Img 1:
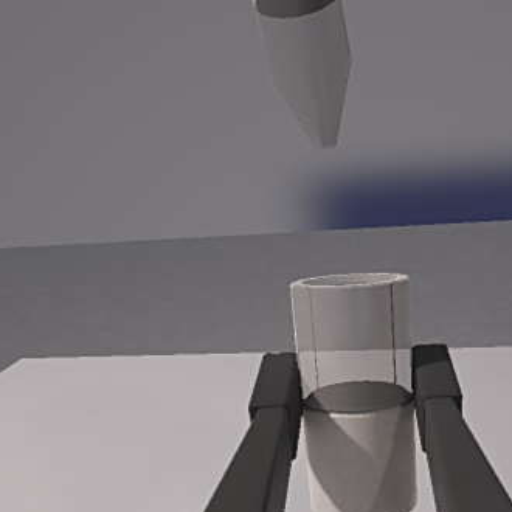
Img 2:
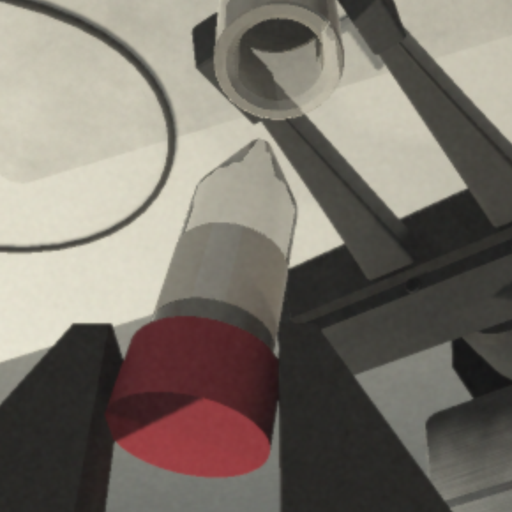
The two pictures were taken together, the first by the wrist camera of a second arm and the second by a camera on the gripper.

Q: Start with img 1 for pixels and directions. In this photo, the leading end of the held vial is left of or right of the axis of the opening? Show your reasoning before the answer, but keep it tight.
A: Tip at [326, 147], opening at [350, 279]
Gap along the axis ≈ 23.9 mm
Pushed straight in, it lands at [335, 279]
Its miss has a component of 14.4 px left
Scale that way ≈ 5.09 px/mm
Offset = 14.4 / 5.09 = 2.8 mm
Answer: Left
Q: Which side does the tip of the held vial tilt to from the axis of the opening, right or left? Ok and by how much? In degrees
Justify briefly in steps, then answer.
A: Tip at [326, 147]
20 mm back along its center line: [302, 28]
If it were straight, that would be at [317, 23]
The difference has a component of 14.8 px left
At about 5.68 px/mm, that's 14.8 / 5.68 = 2.6 mm
Its rear end leans asin(2.6 / 20) = 7° that way, so its tip points right
Answer: 7° right
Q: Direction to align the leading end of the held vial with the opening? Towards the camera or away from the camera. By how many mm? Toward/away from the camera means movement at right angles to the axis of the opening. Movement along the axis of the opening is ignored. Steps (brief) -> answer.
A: Img 1: tip at [326, 147], opening at [350, 279]
Img 2: tip at [260, 148], opening at [279, 65]
Let g be the gap along the axis, d the offset away from img 1's camera, and s the offset to the right in img 1
s ≈ -2.8 mm
In img 1 it looks 24.0 mm out along the axis: 1.0 g + 0.1 d = 24.0
In img 2 it looks 12.3 mm out along the axis: 0.51 g - 0.72 d - 0.48 s = 12.3
Solving: g = 23.8 mm, d = 1.7 mm
Answer: 1.7 mm towards
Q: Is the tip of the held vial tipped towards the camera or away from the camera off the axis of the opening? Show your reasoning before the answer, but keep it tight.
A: If it were straight, the held vial would be seen about 96° from end-on
It's seen about 100° from end-on
Its rear end leans 100 - 96 = 4° away from the camera, so its tip points towards the camera
Answer: Towards
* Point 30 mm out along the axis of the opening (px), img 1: [338, 109]
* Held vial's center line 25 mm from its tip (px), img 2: [230, 266]
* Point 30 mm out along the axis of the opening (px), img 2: [282, 172]
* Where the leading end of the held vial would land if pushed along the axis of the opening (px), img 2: [260, 66]
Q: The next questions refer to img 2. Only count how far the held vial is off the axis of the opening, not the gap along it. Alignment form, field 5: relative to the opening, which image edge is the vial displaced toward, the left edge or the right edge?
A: Left edge
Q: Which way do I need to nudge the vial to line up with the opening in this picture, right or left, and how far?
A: Right, 3.3 mm
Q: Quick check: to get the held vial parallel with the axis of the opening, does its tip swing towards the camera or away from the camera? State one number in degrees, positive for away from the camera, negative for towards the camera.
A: 0
